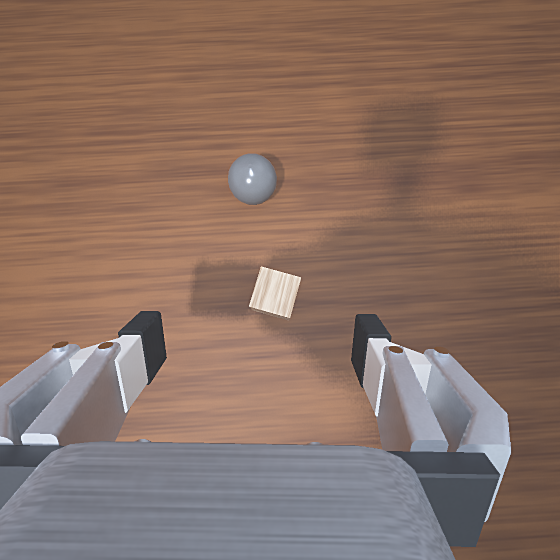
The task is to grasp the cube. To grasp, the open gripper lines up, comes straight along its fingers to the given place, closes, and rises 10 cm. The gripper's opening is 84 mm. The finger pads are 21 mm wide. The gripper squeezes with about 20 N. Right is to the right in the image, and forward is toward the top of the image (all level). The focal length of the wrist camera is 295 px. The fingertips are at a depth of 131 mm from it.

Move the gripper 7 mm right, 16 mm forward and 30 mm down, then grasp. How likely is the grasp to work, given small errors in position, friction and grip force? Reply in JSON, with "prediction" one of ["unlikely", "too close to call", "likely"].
{"prediction": "unlikely"}

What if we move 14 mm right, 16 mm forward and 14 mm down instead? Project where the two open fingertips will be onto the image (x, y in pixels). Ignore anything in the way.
[205, 302] and [372, 305]

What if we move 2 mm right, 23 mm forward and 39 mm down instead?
[195, 297] and [337, 299]

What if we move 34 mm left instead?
[88, 335] and [276, 338]

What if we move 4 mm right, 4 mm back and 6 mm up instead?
[168, 345] and [366, 348]

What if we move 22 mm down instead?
[180, 336] and [342, 338]

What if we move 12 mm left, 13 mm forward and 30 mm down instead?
[164, 312] and [316, 314]

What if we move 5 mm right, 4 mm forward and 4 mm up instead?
[172, 325] and [365, 328]
